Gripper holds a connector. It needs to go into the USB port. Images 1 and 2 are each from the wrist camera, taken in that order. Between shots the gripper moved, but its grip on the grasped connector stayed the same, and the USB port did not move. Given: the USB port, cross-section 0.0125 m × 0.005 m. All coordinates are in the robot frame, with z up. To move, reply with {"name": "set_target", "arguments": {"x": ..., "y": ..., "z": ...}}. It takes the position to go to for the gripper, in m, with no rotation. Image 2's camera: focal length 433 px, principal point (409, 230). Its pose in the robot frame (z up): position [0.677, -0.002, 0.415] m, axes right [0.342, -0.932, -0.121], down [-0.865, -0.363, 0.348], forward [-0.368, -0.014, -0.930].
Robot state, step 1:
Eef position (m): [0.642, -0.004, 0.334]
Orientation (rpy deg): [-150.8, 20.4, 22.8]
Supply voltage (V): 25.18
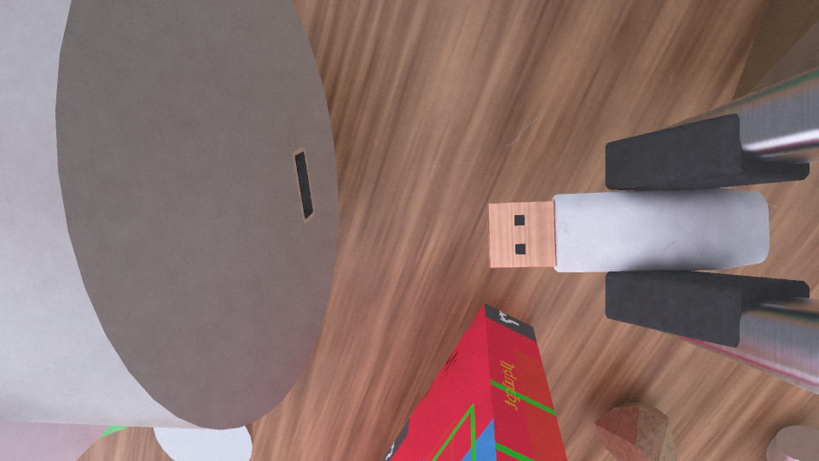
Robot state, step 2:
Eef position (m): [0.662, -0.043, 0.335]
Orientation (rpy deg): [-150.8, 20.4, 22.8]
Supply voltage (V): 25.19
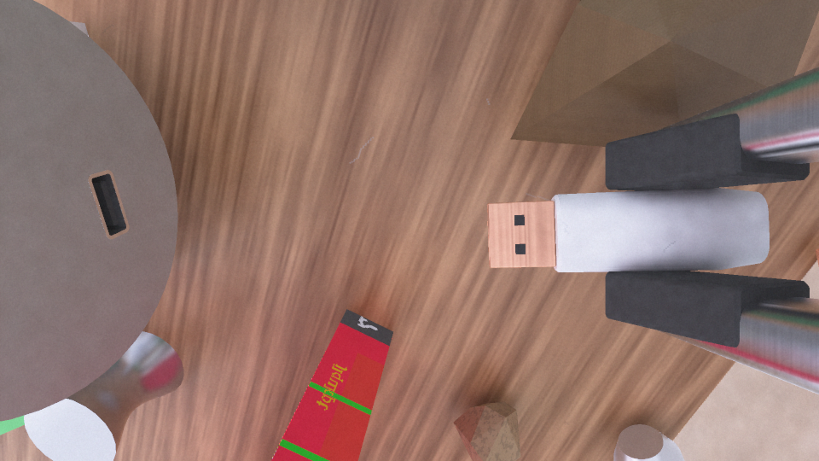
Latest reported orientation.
[-150.8, 20.4, 22.8]

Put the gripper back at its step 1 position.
{"name": "set_target", "arguments": {"x": 0.642, "y": -0.004, "z": 0.334}}
